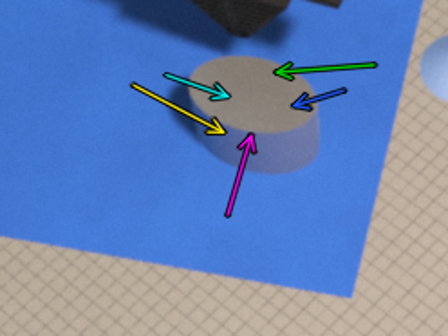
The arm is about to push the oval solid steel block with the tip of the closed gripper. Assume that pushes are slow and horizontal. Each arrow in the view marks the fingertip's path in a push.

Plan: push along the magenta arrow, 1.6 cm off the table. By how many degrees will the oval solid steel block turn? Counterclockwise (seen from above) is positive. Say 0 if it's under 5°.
0
